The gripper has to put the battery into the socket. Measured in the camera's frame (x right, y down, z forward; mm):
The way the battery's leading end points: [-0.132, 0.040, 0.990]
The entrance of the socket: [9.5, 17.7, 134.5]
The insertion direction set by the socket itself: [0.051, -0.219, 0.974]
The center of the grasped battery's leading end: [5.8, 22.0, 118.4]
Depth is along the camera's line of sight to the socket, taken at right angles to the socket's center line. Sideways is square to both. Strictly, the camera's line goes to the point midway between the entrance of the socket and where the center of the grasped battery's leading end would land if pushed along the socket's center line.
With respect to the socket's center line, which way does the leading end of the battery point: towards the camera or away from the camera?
Away
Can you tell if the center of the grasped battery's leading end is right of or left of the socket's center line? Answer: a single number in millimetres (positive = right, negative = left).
-3
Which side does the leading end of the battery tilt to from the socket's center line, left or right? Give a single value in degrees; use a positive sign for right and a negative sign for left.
-11
